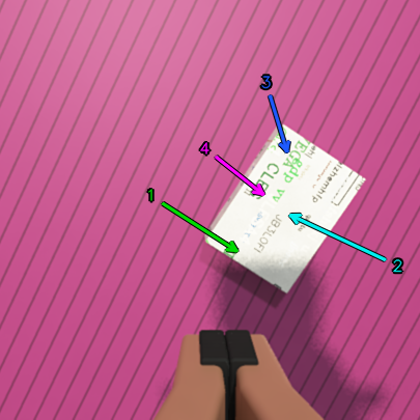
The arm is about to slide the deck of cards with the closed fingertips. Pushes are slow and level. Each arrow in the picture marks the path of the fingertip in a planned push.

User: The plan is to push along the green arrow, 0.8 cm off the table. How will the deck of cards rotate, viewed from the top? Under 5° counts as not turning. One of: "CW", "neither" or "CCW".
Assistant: CCW
